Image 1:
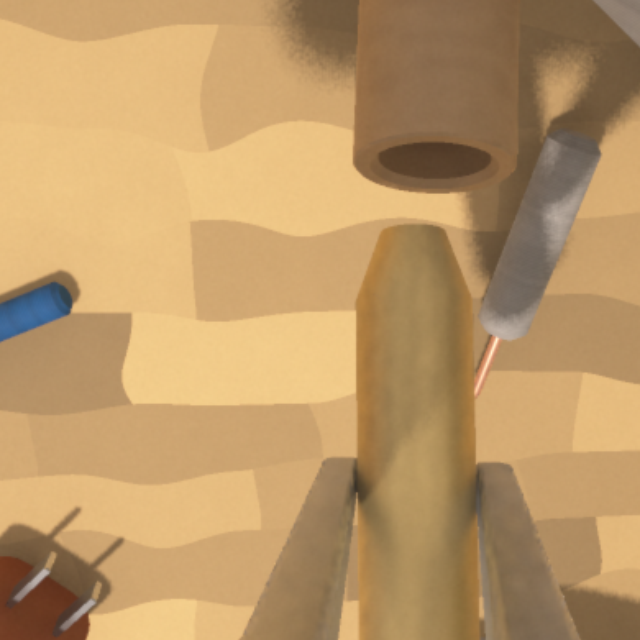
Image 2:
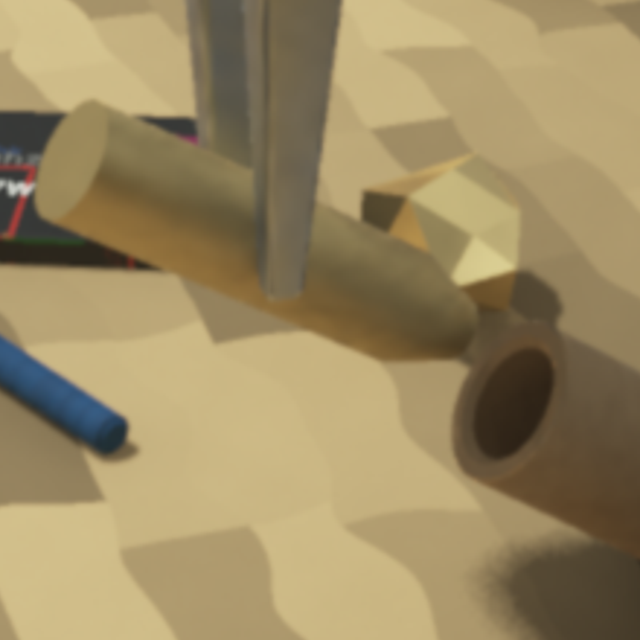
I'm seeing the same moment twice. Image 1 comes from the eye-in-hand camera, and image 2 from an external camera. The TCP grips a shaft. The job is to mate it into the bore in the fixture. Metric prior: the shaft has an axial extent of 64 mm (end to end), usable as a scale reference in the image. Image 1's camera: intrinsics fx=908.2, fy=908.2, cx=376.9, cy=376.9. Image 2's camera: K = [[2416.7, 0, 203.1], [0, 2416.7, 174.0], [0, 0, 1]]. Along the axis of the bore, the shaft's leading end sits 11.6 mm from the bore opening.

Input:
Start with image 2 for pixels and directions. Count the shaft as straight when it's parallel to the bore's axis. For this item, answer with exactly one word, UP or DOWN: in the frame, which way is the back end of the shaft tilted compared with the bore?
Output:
DOWN

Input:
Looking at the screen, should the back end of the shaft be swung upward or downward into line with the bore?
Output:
upward

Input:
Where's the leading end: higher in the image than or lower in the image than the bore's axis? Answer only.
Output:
higher

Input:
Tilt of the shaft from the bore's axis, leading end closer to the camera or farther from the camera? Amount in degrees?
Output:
2° farther

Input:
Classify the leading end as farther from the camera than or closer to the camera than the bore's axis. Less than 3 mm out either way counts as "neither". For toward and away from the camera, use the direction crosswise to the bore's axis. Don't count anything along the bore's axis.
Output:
neither

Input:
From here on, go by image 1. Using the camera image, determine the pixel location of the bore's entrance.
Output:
(434, 167)

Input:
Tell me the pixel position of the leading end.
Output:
(412, 232)

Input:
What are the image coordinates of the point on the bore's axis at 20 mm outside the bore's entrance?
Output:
(430, 298)

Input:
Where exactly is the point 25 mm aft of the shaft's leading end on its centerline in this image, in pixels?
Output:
(415, 408)

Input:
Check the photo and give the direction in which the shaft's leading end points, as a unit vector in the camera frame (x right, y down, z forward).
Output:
[-0.01, -1.00, 0.10]

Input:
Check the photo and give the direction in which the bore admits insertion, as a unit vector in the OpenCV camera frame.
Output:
[0.04, -0.99, 0.13]

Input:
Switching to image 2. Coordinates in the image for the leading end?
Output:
(455, 329)

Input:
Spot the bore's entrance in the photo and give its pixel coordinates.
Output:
(506, 399)

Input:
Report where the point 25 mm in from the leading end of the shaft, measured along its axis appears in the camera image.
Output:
(315, 267)

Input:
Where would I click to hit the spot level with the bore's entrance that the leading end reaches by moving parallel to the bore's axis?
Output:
(517, 361)

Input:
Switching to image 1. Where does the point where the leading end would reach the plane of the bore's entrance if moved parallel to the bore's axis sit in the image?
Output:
(415, 153)

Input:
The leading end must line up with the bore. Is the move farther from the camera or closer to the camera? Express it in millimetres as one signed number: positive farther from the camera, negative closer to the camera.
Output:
+5.1
